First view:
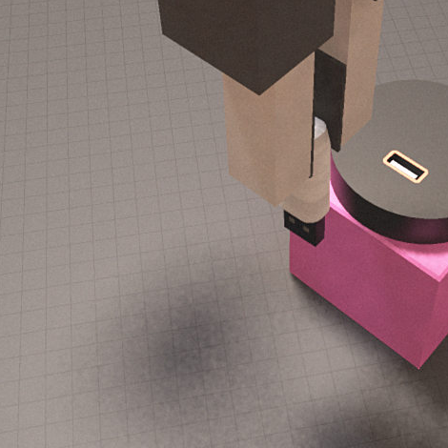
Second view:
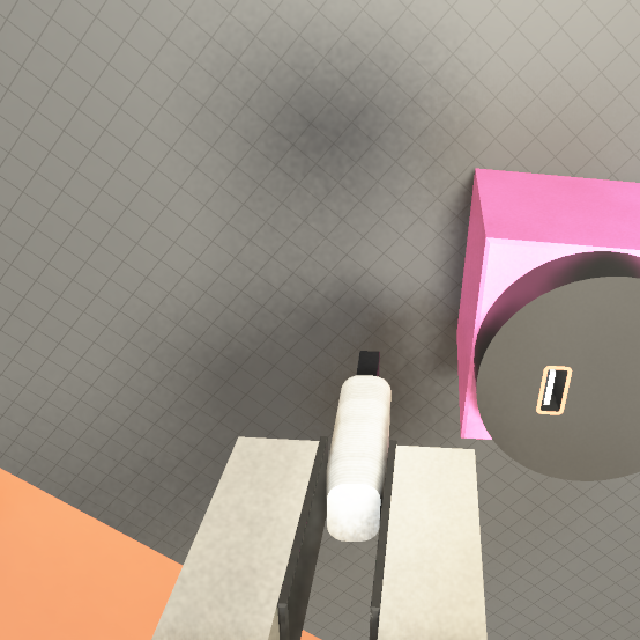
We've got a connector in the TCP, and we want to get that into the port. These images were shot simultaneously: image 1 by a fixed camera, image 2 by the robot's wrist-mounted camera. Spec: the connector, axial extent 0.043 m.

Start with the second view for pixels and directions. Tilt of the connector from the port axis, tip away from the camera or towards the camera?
Away

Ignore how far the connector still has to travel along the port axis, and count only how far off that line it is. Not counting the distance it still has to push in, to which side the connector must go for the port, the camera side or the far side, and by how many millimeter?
To the far side, 11 mm.

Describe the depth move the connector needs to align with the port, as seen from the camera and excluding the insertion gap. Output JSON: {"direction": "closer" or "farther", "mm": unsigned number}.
{"direction": "farther", "mm": 11}

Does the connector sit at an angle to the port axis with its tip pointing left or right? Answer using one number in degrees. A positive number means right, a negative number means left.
-3

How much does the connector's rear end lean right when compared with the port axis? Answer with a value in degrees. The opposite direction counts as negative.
+3
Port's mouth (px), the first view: (405, 166)
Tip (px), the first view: (304, 232)
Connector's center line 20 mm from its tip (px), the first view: (303, 185)
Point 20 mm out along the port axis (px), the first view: (412, 124)
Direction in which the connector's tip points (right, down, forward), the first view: [0.00, 0.75, 0.66]
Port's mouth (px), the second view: (553, 390)
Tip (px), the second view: (369, 374)
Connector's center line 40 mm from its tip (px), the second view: (355, 498)
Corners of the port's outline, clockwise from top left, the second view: (548, 368), (568, 370), (559, 411), (540, 410)
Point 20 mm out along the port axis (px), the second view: (568, 447)
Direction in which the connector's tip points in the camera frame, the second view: [-0.07, -0.40, 0.91]
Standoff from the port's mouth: 6 mm
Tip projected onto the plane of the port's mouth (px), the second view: (371, 359)
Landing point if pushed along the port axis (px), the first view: (303, 243)

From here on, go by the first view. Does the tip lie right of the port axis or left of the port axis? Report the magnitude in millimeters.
Left, 29 mm

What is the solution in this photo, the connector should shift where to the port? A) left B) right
B
